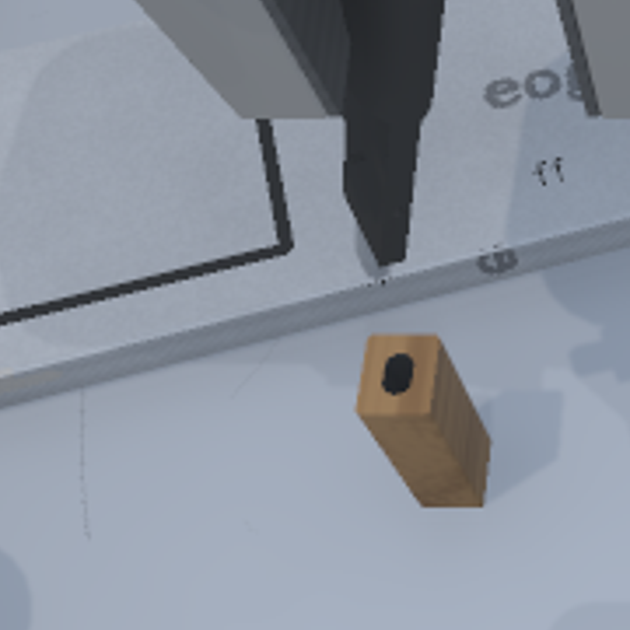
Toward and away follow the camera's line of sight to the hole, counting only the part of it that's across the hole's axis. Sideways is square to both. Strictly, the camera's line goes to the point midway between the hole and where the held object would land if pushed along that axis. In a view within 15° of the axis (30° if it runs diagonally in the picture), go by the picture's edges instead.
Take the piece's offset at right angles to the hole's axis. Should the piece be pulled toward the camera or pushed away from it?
pulled
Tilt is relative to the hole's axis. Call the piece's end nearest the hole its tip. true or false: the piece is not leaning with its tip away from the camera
false
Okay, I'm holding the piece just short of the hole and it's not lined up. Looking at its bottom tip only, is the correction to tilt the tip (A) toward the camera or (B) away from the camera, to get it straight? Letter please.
A
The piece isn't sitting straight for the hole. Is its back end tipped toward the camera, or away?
Toward
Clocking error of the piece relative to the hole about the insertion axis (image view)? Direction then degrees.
CCW 30 deg
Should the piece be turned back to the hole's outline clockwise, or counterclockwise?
clockwise
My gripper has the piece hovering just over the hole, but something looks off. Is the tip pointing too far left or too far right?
Too far left.
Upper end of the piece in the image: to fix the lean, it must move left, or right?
left
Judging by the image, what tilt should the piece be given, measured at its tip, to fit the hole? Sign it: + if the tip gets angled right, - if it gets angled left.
14°
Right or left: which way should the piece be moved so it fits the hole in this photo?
left
